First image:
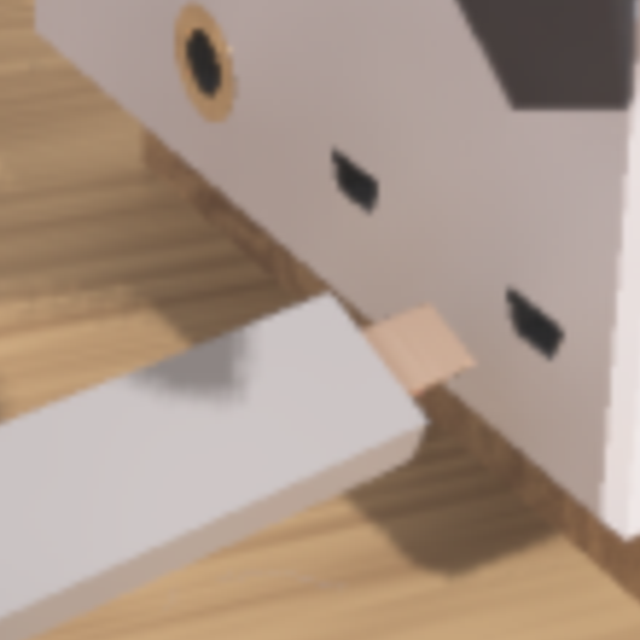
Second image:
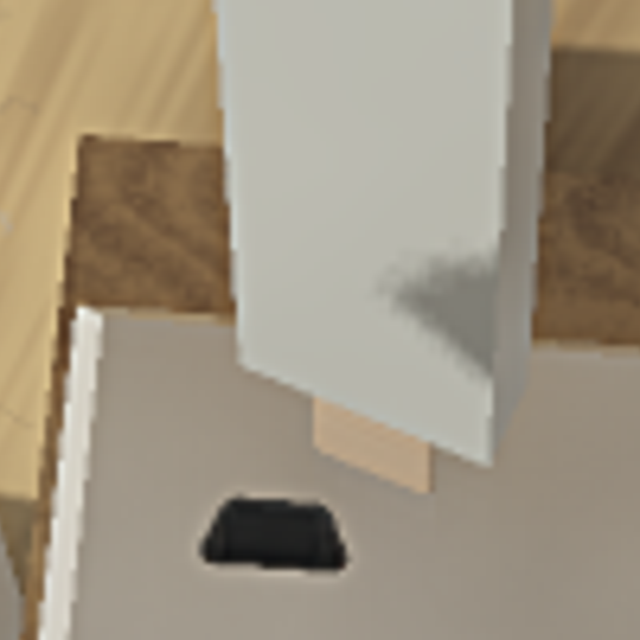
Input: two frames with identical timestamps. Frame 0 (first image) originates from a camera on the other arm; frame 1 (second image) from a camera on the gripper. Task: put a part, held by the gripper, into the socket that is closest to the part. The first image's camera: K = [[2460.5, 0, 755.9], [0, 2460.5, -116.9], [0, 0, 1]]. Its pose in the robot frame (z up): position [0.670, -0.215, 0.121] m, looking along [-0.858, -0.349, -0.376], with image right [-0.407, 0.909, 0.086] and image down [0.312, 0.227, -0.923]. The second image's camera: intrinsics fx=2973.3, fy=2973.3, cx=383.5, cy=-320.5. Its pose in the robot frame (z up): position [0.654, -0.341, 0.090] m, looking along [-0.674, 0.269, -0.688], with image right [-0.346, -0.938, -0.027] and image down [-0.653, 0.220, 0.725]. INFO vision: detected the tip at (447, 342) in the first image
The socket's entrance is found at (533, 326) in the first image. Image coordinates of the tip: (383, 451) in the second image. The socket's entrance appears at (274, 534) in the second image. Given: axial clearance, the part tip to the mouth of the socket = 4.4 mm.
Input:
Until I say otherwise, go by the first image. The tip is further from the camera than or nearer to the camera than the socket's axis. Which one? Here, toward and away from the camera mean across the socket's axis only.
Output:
Further
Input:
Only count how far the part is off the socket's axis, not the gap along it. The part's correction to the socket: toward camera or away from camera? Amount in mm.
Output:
Toward camera, 5.4 mm.
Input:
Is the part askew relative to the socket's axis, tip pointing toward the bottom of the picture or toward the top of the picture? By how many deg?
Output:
3 degrees up
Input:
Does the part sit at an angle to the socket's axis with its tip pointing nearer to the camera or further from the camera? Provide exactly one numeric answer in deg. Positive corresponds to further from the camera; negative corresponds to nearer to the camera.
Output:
+4
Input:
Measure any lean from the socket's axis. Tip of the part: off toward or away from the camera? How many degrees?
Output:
Away, 4°
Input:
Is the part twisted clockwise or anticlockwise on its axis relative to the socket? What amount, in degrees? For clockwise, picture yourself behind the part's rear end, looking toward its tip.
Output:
23 degrees clockwise
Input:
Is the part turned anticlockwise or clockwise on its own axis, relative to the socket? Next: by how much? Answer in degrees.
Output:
23 degrees clockwise
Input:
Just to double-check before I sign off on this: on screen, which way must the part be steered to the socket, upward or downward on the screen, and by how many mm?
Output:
Downward, 1.1 mm
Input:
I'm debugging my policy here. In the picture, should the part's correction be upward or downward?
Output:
Downward
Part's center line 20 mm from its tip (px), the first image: (223, 439)
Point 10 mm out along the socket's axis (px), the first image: (420, 367)
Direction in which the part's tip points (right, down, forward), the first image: [0.70, -0.21, 0.69]
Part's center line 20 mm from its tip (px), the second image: (383, 225)
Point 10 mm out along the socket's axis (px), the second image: (289, 433)
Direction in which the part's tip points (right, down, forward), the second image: [0.00, 0.69, 0.73]
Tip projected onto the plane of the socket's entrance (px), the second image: (375, 494)
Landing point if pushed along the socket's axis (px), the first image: (494, 325)
